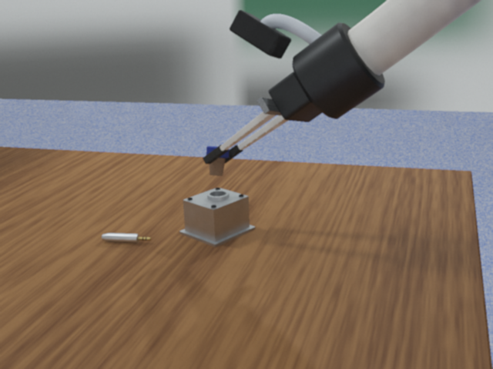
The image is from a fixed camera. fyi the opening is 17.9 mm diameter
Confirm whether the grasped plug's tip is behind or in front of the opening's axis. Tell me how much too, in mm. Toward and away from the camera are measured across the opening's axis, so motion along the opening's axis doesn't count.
Can't tell exactly from this view: probably between 12.0 mm in front and 2.0 mm behind. I'd look again from closer, or from another side.
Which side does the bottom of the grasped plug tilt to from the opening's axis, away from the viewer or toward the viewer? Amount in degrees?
Toward, 13°
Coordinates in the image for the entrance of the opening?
x=218, y=193
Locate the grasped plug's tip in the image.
x=216, y=175
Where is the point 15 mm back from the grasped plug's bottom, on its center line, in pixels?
x=217, y=161
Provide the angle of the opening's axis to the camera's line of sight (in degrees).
71°
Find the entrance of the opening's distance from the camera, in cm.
68.6 cm
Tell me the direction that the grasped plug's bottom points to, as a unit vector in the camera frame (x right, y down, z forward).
[-0.07, 0.99, 0.09]
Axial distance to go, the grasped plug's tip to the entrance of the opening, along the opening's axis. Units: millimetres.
20.8 mm
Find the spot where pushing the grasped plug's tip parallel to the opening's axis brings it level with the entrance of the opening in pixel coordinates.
x=217, y=193
